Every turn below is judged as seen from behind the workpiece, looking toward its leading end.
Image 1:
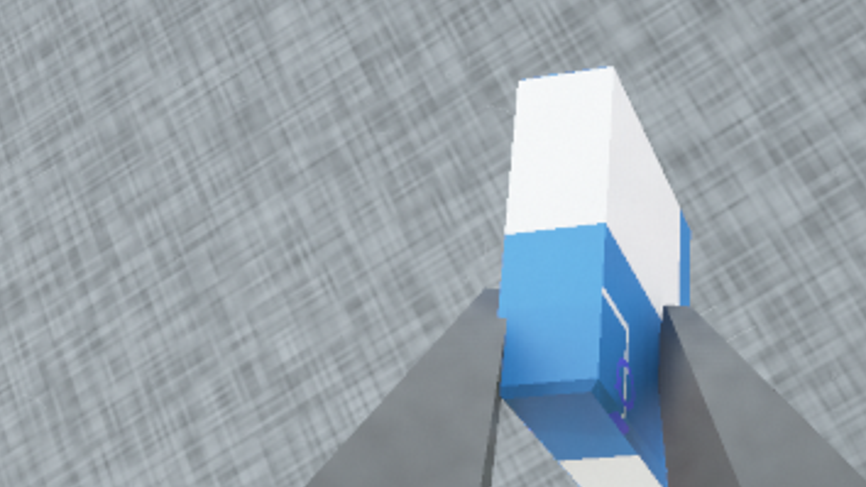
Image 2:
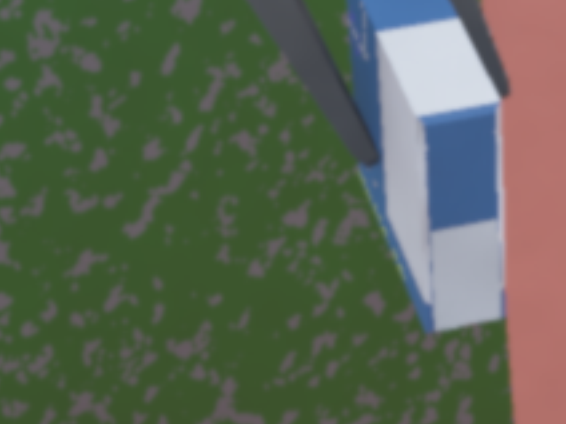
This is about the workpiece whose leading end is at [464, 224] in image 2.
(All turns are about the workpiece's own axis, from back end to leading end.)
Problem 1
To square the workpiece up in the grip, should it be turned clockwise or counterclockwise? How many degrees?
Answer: clockwise, 22°
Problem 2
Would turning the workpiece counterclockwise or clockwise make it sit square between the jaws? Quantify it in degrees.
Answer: clockwise, 22°
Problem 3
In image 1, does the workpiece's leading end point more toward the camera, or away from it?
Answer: away
